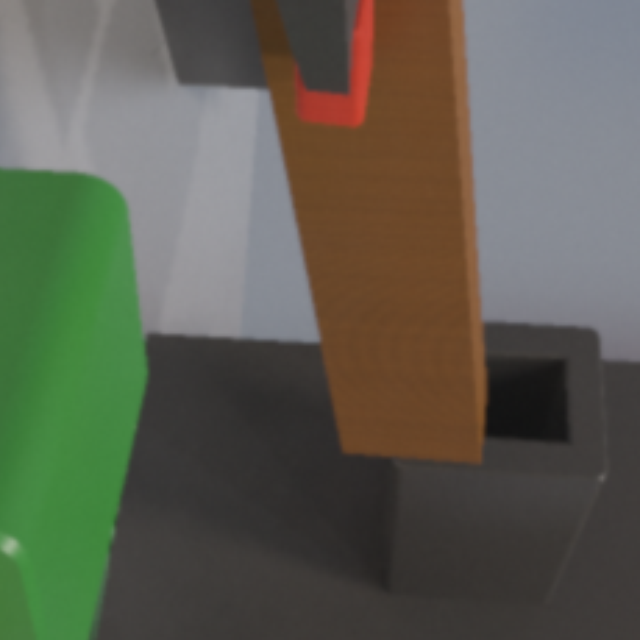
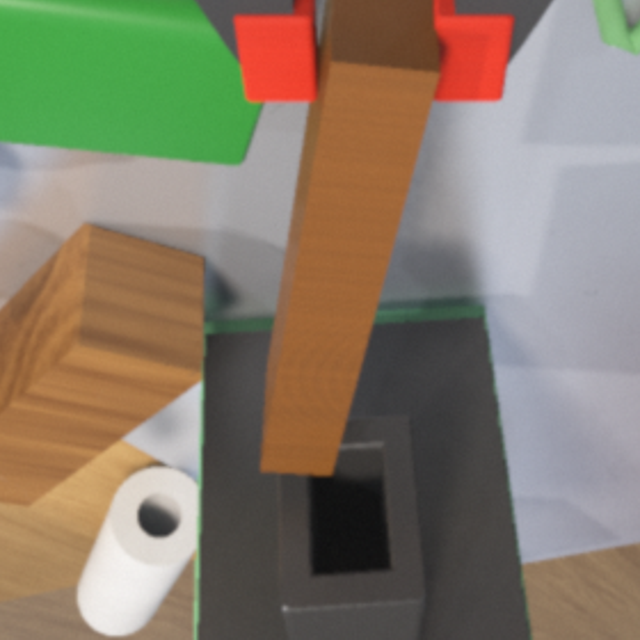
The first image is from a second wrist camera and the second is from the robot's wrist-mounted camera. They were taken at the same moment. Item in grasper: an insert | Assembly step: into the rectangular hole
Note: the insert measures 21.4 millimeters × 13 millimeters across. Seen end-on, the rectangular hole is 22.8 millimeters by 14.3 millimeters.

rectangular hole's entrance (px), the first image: (499, 394)
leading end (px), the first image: (415, 420)
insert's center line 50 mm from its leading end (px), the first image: (390, 222)
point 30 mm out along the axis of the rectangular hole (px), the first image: (517, 316)
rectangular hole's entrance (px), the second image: (348, 507)
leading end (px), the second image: (298, 419)
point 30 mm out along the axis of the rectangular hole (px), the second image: (345, 449)
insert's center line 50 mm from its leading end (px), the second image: (330, 263)
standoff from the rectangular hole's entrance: 0.88 cm
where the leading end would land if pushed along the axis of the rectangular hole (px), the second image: (300, 437)
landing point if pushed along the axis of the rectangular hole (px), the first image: (413, 439)
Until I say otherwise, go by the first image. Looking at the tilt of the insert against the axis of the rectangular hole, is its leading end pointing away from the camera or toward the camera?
toward
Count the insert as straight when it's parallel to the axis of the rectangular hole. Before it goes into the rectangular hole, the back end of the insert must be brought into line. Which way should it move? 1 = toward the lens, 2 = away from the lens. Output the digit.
1
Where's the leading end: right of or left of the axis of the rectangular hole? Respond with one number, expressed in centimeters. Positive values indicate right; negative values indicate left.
-1.26
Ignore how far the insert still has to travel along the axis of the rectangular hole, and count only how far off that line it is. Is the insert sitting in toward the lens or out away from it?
in
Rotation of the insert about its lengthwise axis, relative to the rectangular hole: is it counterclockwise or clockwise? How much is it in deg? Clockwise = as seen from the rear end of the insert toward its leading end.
clockwise, 4 degrees
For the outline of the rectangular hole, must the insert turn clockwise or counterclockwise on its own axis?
counterclockwise
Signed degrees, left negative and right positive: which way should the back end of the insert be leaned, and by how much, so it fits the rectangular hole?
+8°
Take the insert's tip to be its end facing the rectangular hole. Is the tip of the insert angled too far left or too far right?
Too far right
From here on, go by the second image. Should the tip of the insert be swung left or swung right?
It should be swung right.
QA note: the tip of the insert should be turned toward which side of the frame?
Right
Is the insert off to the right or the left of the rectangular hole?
It's off to the left.
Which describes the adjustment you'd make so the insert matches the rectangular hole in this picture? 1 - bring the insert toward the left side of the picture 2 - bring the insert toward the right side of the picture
2
